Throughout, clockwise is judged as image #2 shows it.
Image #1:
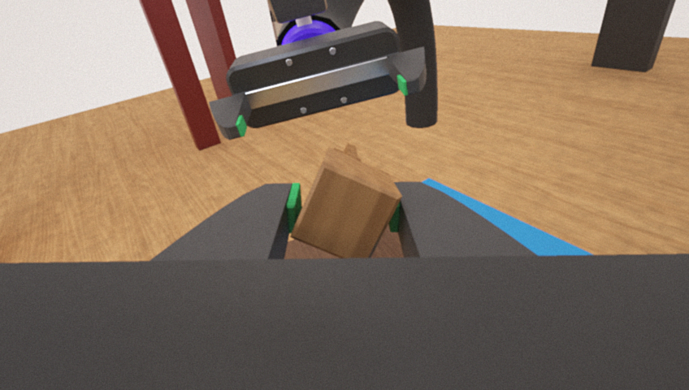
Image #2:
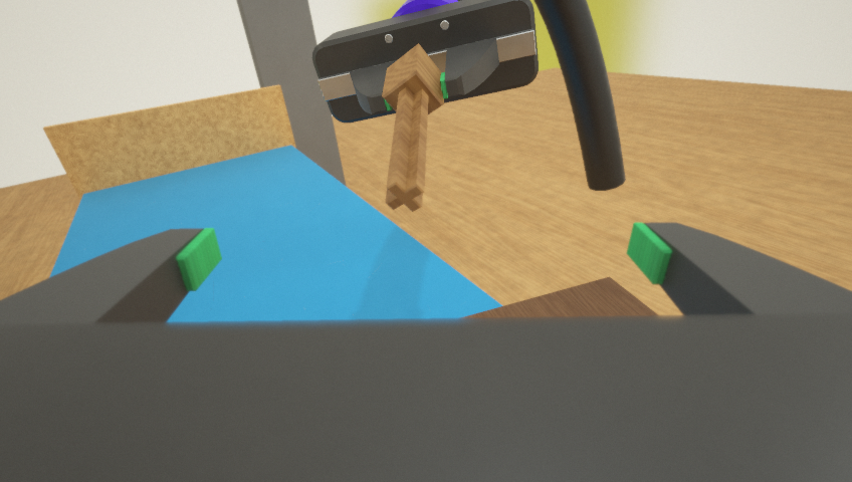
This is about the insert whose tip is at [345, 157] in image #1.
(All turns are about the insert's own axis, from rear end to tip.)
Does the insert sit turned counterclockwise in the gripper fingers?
Yes
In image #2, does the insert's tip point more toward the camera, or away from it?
Toward
